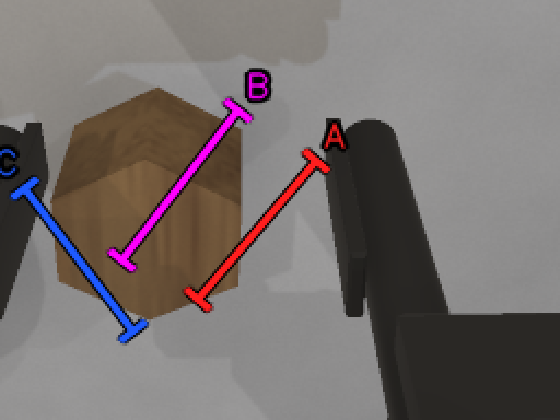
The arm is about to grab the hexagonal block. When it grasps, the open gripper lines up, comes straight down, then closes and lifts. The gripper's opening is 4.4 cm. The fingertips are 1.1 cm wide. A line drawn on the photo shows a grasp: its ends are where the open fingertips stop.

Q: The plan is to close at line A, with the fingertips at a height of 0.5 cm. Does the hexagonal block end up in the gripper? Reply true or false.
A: false
